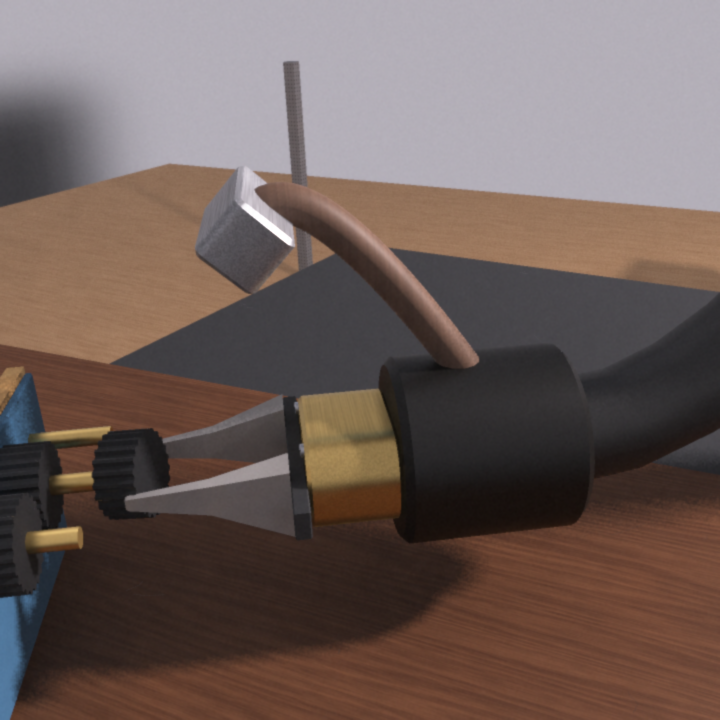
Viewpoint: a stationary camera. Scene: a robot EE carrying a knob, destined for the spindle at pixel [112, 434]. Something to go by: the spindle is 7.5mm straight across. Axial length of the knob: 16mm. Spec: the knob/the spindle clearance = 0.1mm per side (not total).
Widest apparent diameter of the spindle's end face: 18 px
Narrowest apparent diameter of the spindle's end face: 4 px
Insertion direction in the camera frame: [-0.99, 0.09, -0.10]
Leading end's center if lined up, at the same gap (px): (125, 433)
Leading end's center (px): (113, 475)
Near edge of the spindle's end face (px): (110, 434)
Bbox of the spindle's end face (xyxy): [109, 426, 113, 443]
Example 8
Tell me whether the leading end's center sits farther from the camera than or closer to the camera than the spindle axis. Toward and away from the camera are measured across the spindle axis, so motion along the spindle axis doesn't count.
Closer
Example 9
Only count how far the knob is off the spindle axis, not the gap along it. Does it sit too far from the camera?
No.
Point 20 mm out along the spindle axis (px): (160, 430)
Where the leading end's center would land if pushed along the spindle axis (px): (98, 476)
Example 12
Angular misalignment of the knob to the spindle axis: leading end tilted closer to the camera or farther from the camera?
Farther
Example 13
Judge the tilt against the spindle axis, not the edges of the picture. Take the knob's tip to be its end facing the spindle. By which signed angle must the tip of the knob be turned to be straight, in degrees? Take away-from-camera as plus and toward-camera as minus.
-15°
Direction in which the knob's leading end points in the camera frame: [-0.98, 0.09, 0.16]
